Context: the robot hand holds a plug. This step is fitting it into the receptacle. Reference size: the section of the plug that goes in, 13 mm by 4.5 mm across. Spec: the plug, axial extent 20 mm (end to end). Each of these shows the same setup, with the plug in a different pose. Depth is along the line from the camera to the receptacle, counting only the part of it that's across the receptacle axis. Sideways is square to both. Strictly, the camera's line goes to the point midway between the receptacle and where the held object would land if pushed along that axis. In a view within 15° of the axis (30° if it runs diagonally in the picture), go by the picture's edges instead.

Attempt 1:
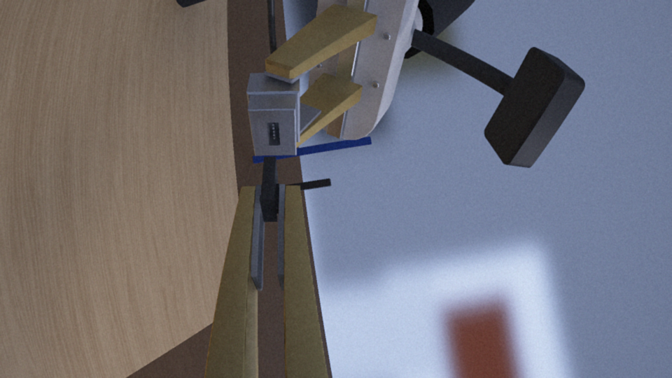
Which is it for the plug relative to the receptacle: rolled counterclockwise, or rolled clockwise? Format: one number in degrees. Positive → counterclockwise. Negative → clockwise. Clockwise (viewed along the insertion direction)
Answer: 0

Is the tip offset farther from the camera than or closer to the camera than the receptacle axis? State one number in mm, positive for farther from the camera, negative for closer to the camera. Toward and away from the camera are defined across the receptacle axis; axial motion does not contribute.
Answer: 0.0

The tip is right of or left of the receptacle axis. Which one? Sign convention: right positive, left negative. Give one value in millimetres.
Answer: 0.0

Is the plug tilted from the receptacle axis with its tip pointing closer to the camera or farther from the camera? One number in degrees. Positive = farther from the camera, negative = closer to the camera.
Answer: 0

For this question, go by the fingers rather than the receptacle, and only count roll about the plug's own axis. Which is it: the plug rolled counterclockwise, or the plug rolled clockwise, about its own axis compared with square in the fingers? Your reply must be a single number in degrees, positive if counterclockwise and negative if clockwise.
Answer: 0
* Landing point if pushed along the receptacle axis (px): (273, 134)
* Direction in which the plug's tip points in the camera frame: [-0.07, -0.81, 0.58]

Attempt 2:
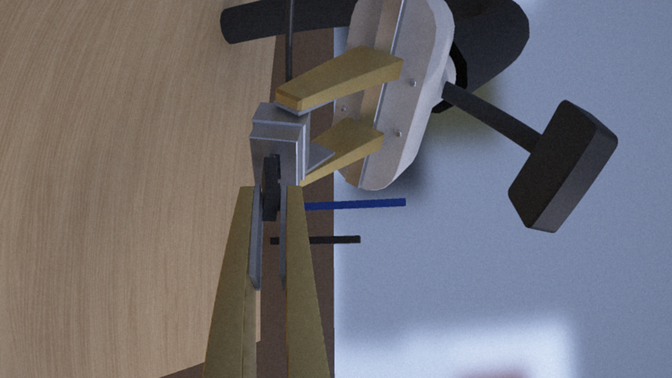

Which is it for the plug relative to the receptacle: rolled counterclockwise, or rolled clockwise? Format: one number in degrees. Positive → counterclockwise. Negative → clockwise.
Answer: -9

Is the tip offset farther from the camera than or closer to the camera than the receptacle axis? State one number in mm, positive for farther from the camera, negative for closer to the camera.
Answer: -1.0

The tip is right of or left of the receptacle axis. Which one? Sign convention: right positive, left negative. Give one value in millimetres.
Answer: -1.9

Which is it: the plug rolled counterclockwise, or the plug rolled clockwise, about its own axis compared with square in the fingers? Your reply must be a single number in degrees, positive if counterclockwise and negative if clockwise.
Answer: -10
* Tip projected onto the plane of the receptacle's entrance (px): (270, 163)
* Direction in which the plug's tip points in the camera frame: [-0.19, -0.71, 0.68]

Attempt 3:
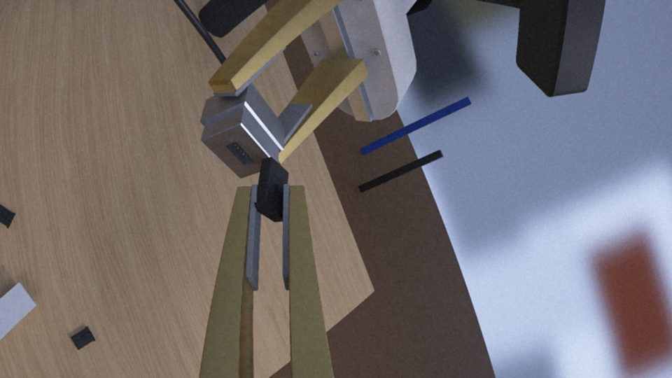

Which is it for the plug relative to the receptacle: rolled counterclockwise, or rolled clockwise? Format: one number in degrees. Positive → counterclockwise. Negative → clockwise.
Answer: 1

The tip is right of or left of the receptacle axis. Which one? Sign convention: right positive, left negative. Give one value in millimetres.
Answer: 13.9

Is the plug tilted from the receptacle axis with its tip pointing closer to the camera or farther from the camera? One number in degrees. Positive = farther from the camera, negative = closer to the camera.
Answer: -10

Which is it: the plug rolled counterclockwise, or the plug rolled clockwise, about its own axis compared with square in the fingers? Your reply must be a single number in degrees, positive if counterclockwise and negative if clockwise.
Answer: 27
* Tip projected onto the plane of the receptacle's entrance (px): (276, 154)
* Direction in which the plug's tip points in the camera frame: [0.03, -0.90, 0.43]
